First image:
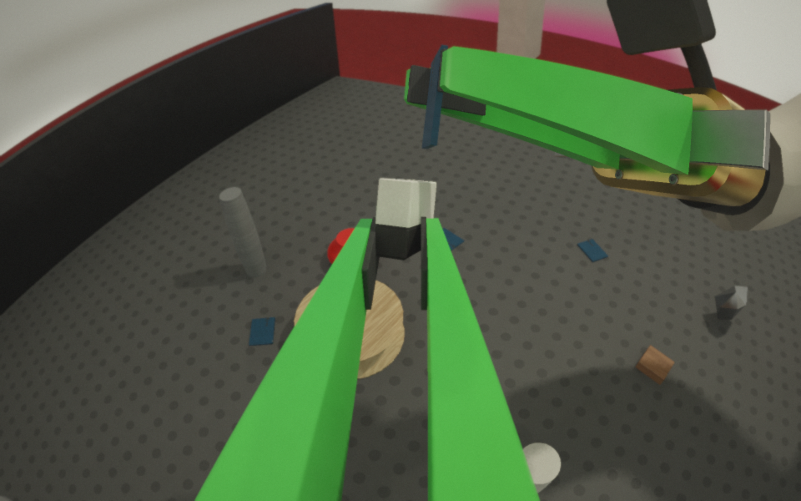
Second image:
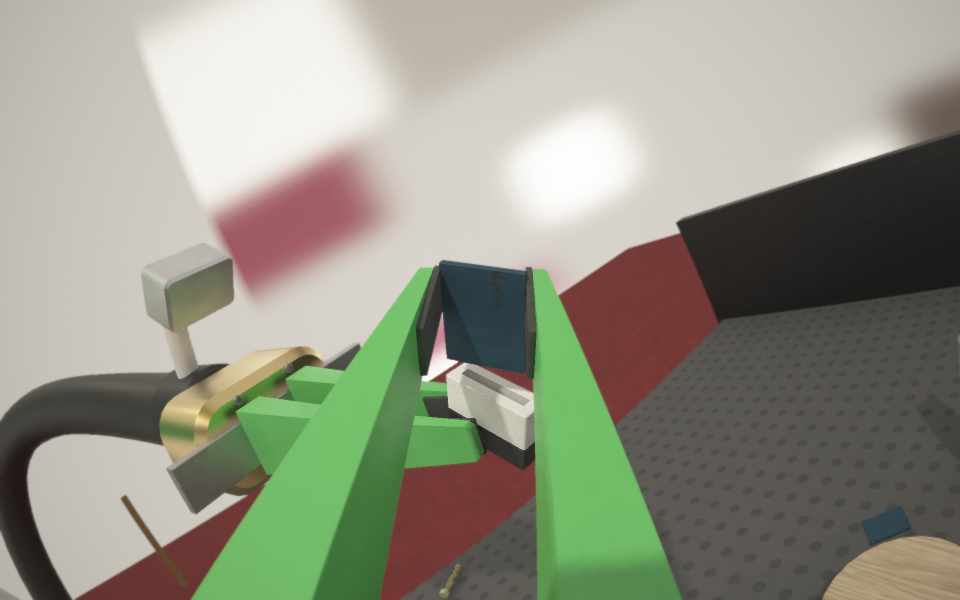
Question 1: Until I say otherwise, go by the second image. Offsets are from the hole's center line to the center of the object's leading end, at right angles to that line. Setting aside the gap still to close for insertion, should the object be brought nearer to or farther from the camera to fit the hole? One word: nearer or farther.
farther

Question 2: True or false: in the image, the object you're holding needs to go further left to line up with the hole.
False

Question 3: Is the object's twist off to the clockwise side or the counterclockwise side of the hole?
counterclockwise

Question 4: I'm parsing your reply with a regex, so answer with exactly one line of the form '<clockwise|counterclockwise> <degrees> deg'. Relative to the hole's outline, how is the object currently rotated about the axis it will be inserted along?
counterclockwise 21 deg

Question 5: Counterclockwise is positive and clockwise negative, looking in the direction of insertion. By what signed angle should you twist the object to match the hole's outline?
-21°

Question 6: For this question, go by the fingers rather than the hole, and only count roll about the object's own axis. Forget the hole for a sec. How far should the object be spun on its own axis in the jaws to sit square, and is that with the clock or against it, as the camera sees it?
17 degrees against the clock

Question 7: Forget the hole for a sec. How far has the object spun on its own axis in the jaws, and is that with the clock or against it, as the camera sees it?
17 degrees with the clock
